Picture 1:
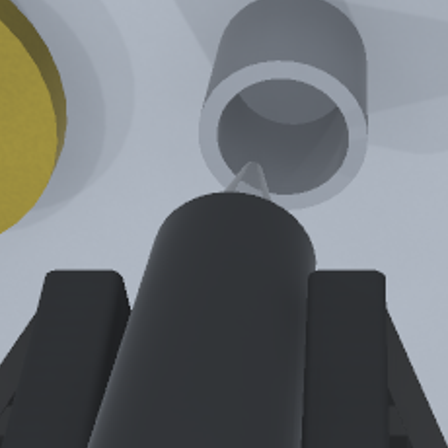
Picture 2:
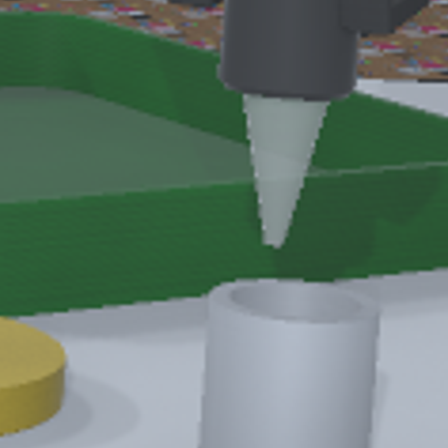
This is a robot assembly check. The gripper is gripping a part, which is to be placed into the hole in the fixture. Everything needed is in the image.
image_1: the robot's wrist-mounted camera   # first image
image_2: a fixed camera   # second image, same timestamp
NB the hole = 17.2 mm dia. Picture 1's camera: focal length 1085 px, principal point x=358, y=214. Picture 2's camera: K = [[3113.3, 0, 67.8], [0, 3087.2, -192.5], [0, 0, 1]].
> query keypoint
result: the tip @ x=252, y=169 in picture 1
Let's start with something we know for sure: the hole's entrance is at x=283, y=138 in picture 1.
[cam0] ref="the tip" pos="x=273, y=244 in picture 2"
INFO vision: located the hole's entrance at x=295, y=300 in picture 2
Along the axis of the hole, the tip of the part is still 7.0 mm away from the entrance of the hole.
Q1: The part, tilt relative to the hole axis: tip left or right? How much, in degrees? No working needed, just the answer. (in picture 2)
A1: 0.3° left
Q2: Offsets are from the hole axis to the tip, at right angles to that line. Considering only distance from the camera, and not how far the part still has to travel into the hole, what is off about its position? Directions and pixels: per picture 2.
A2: It is too far from the camera
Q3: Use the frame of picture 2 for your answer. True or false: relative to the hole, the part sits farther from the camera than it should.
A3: True
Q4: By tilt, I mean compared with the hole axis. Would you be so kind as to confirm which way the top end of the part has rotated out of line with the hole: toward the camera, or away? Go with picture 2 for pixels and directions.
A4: Away
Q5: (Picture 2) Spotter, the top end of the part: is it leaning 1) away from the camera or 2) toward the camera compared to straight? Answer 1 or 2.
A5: 1
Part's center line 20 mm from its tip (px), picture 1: x=235, y=257
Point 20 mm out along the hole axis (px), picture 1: x=272, y=222
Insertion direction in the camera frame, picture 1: [0.00, -0.54, 0.84]
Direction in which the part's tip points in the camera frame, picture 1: [0.01, -0.51, 0.86]
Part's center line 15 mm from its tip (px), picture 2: x=283, y=129
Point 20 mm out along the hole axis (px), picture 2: x=306, y=149
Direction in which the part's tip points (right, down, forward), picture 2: [-0.08, 1.00, 0.06]
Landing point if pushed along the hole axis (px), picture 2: x=269, y=296
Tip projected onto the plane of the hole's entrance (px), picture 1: x=257, y=142
